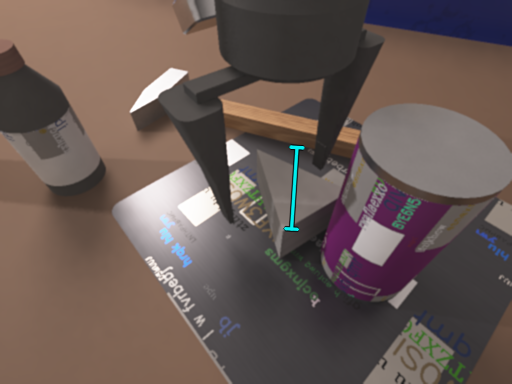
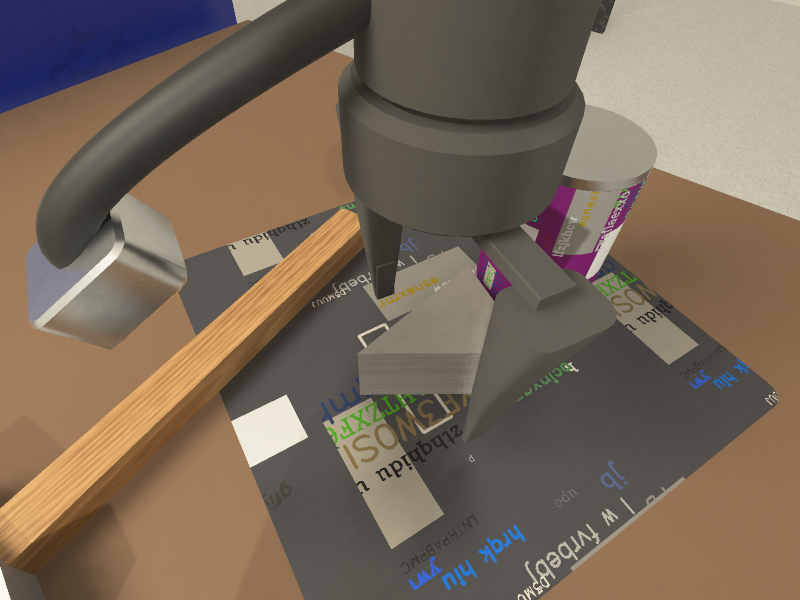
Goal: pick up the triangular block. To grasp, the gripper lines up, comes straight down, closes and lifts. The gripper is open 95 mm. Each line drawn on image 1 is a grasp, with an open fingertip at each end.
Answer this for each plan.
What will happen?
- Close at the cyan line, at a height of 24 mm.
A finger hits the triangular block on the way in.
